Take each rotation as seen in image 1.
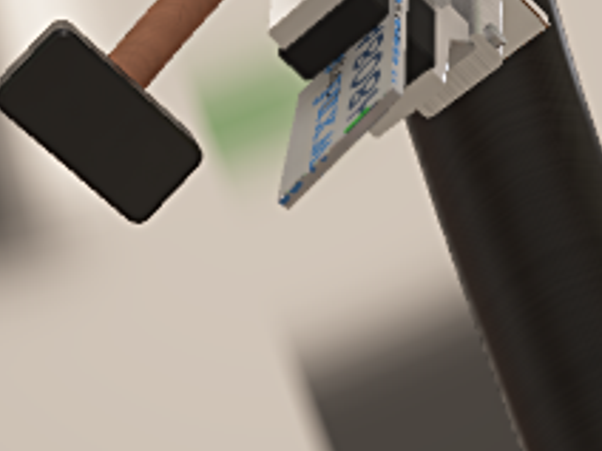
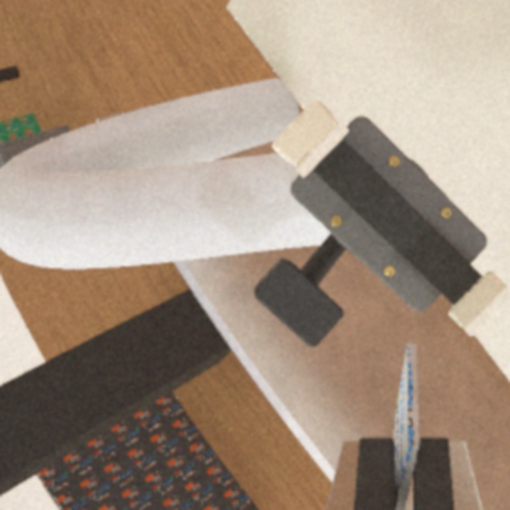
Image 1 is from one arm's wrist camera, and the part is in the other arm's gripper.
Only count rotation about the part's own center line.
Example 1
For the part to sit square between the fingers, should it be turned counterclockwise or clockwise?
clockwise
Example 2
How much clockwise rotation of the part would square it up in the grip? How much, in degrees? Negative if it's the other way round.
+7
